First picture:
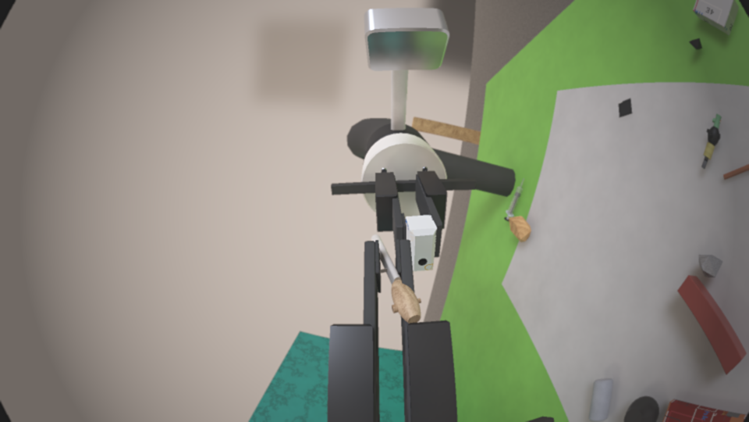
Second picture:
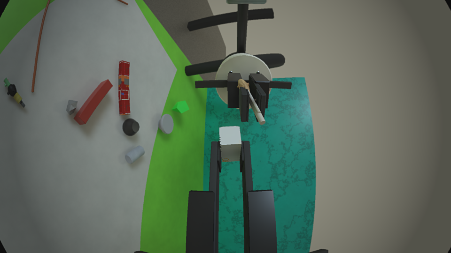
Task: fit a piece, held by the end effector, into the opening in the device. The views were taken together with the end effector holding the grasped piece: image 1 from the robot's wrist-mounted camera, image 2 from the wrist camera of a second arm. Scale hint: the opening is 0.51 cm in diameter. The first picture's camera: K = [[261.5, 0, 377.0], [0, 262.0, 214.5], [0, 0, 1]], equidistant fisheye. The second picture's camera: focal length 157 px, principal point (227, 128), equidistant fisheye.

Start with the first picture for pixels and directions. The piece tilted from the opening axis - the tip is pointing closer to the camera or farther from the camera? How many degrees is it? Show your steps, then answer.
If it were straight, the piece would be seen about 34° from end-on
It's seen about 37° from end-on
Its tail end leans 37 - 34 = 3° farther from the camera, so its tip points closer to the camera
Final answer: Closer, 3°
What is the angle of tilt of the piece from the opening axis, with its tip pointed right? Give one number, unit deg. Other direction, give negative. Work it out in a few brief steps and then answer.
Tip at (375, 238)
50 mm back along its center line: (412, 316)
If it were straight, that would be at (383, 320)
The difference has a component of 29.6 px right
At about 2.96 px/mm, that's 29.6 / 2.96 = 10.0 mm
Its tail end leans asin(10.0 / 50) = 12° that way, so its tip points left
Final answer: -12
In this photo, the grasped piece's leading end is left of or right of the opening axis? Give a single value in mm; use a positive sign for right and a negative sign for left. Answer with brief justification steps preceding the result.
Tip at (375, 238), opening at (422, 261)
Gap along the axis ≈ 0.8 mm
Pushed straight in, it lands at (375, 237)
Its miss has a component of 41.0 px left
Scale that way ≈ 1.97 px/mm
Offset = 41.0 / 1.97 = 20.8 mm
Final answer: -20.8
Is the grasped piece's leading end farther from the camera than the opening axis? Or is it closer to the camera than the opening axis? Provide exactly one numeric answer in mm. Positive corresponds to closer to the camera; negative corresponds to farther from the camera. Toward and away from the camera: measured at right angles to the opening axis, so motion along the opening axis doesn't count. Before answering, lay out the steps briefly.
The first picture: tip at (375, 238), opening at (422, 261)
The second picture: tip at (262, 122), opening at (229, 138)
Let g be the gap along the axis, d the offset away from the first picture's camera, and s the offset to the right in the first picture
s ≈ -20.9 mm
In the first picture it looks -17.7 mm out along the axis: 0.65 g + 0.75 d + 0.09 s = -17.7
In the second picture it looks 9.6 mm out along the axis: 0.85 g - 0.51 d + 0.11 s = 9.6
Solving: g = 0.9 mm, d = -21.9 mm
Final answer: +21.9
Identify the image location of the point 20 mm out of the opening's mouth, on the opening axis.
(430, 288)
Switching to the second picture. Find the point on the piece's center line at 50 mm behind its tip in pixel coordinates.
(240, 81)
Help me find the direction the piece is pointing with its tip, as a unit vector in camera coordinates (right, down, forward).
[0.26, 0.78, -0.57]
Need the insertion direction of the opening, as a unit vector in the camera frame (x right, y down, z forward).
[0.06, 0.82, -0.58]
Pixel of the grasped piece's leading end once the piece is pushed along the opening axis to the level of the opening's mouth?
(262, 123)
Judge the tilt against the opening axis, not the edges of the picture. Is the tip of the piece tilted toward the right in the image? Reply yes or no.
yes
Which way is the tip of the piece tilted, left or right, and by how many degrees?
Right, 12 degrees
